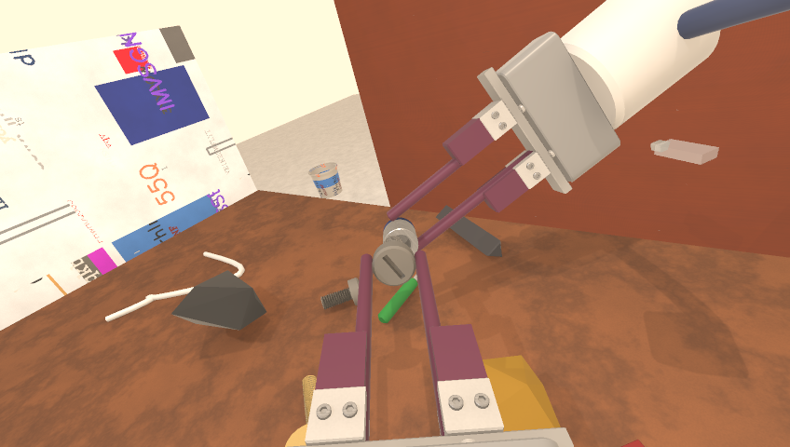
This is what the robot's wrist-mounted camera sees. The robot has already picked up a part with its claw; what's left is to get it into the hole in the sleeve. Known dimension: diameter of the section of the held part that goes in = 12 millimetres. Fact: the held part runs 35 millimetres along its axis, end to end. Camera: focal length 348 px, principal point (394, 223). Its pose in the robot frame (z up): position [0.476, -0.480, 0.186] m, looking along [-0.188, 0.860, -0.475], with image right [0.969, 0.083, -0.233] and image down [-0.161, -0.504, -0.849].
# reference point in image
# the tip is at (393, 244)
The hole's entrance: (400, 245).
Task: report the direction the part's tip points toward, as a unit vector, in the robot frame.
[-0.15, 0.97, -0.21]

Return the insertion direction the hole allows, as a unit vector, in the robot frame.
[-0.16, 0.97, -0.19]

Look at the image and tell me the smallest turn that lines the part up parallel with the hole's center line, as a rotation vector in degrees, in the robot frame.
[2, 0, 1]

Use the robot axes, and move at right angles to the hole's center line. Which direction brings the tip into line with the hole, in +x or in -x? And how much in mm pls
+x, 4.2 mm

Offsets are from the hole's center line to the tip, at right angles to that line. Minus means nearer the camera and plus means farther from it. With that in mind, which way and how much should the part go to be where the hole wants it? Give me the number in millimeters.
+1.3 mm

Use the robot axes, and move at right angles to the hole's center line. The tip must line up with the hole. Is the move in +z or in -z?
-z

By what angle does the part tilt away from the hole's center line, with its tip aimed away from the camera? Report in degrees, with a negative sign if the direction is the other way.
1

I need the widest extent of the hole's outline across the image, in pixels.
20 px

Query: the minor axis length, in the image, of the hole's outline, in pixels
19 px

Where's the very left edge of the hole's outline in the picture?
(390, 246)

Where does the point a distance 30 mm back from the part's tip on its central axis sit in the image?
(393, 263)

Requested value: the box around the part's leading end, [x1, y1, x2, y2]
[384, 235, 402, 253]

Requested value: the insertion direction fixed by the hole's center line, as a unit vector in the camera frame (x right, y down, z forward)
[-0.03, -0.30, 0.95]

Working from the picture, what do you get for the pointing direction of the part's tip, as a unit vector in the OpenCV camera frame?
[-0.01, -0.28, 0.96]

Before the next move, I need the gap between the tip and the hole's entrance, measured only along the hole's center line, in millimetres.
0.3 mm

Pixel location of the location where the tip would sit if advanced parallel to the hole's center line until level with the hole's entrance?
(393, 244)

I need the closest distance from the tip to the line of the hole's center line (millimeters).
4.7 mm
